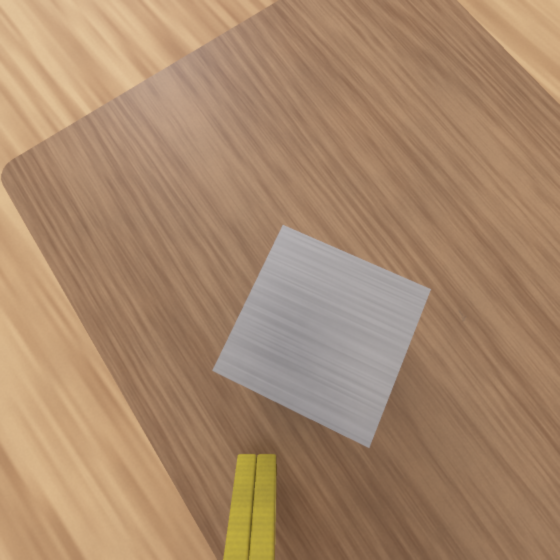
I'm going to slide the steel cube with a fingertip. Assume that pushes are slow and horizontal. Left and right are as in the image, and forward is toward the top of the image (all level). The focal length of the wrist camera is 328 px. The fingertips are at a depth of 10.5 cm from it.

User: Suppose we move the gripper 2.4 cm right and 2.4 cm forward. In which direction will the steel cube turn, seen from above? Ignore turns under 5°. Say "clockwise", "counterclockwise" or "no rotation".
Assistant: counterclockwise

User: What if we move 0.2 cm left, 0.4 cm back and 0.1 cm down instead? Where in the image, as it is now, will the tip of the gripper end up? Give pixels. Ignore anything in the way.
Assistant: [251, 473]
